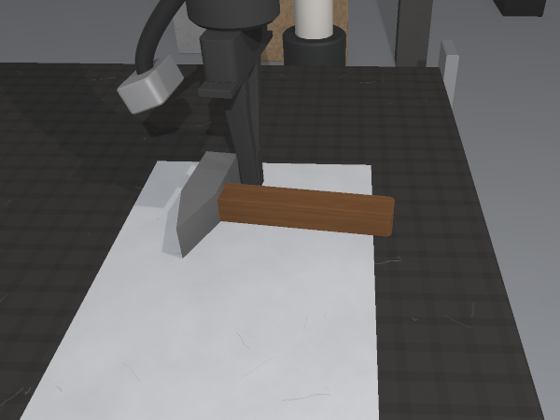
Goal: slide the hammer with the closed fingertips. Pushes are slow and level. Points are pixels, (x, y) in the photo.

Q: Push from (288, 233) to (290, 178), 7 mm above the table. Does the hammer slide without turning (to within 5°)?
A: No.
